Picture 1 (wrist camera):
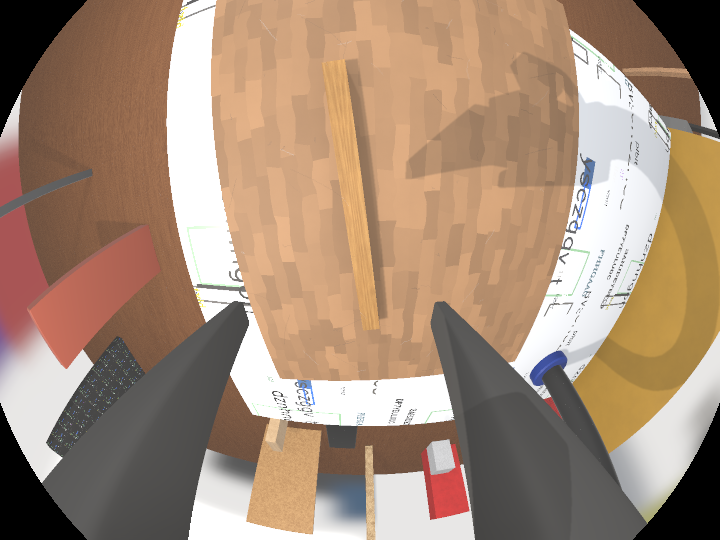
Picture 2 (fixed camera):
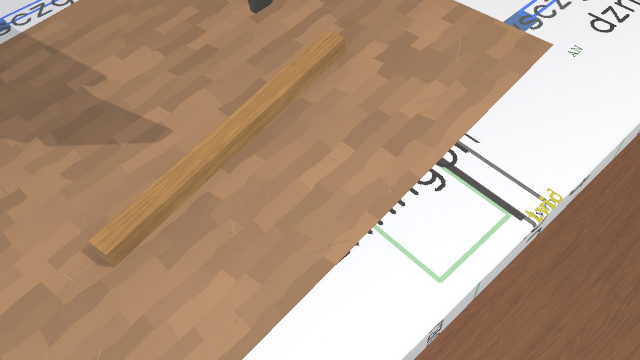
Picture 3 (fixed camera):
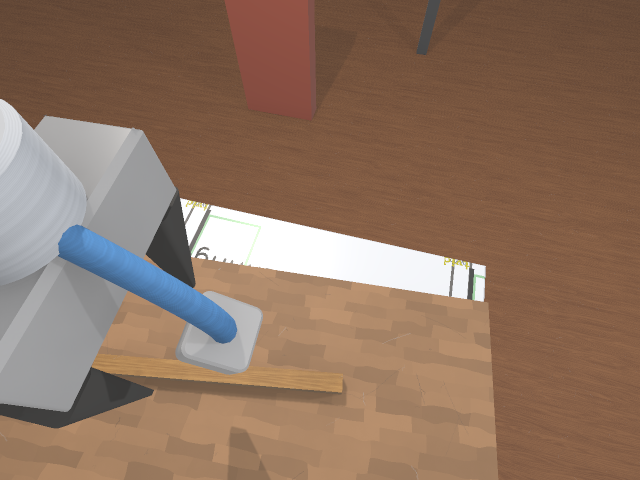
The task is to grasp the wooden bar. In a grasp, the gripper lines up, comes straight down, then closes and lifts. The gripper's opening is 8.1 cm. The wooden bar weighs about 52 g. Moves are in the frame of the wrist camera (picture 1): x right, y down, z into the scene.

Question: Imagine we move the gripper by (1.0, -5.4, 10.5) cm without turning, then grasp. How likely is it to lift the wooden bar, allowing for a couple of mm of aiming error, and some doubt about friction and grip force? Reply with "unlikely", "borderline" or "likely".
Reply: unlikely
